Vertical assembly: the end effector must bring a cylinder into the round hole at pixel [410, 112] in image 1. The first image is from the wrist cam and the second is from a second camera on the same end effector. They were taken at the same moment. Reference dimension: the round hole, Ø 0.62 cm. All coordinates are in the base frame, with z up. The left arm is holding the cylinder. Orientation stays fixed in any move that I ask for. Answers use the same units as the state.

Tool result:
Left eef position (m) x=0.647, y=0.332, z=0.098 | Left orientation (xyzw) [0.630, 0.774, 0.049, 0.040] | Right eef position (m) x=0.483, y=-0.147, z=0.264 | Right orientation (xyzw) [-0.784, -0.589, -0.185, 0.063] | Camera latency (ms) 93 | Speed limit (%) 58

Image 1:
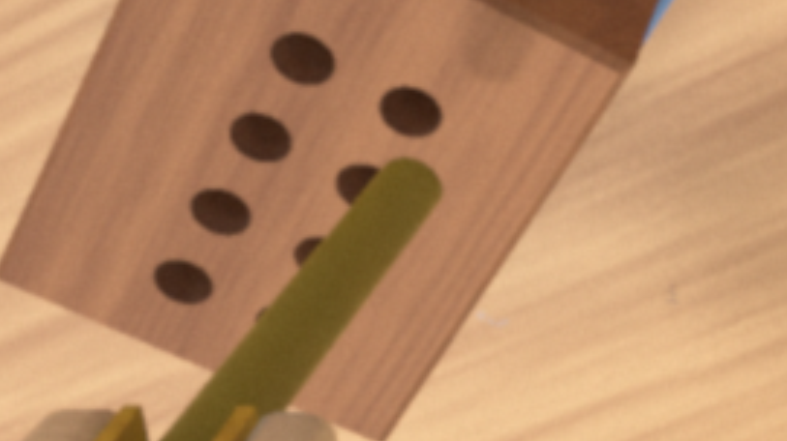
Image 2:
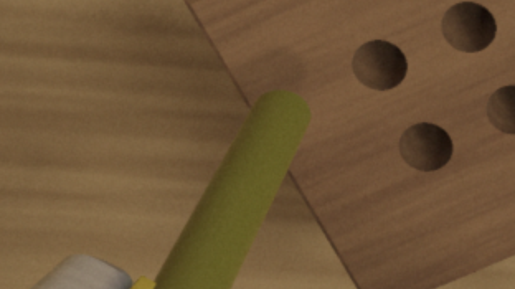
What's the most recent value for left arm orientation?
[0.630, 0.774, 0.049, 0.040]
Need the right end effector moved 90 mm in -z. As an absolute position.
x=0.483, y=-0.147, z=0.174
